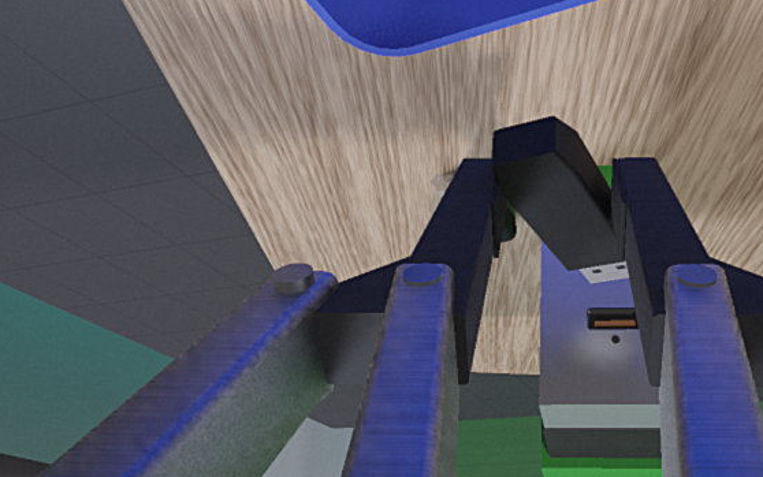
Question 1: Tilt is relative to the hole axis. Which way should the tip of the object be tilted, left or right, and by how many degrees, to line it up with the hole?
Left, 18 degrees

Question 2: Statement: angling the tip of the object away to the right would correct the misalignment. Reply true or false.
false

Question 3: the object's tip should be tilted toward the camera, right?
yes

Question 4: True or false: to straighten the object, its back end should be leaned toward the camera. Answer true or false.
false

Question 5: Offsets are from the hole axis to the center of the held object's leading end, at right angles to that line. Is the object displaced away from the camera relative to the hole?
Yes

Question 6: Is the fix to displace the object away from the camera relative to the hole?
No

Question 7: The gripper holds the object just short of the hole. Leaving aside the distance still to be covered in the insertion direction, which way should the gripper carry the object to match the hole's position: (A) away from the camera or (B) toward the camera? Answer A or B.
B
